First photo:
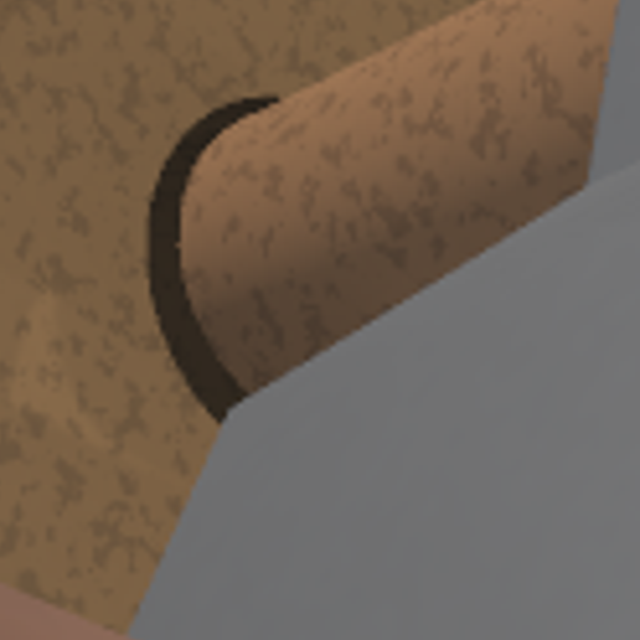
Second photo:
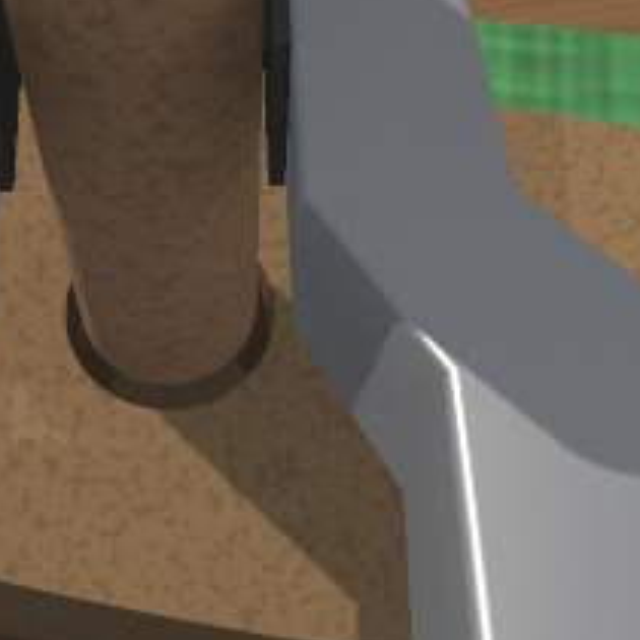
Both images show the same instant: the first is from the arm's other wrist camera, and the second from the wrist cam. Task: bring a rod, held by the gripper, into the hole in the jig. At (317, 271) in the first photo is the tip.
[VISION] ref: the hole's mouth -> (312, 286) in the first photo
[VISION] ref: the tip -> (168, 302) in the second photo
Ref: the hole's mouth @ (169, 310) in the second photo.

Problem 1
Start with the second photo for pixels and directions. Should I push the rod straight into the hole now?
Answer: Yes. It's lined up and straight, so push it straight in.

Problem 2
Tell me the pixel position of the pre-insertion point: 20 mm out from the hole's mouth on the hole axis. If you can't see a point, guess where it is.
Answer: (156, 201)

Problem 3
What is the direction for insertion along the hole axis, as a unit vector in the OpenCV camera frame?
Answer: [0.02, 0.58, 0.81]

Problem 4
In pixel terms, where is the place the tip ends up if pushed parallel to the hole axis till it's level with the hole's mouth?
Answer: (168, 303)

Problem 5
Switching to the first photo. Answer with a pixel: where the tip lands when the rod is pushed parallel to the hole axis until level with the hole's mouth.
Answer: (314, 272)
